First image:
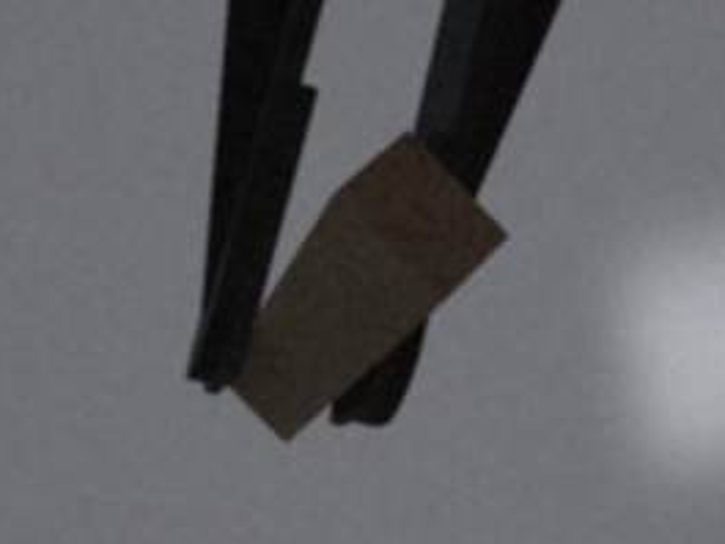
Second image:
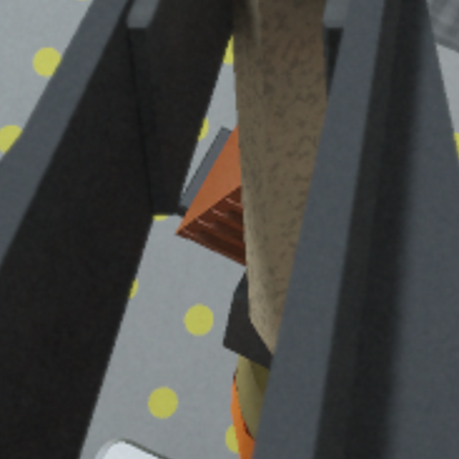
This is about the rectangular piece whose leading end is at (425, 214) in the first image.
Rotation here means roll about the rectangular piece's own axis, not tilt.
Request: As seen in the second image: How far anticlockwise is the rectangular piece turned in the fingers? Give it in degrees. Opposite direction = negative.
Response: 31
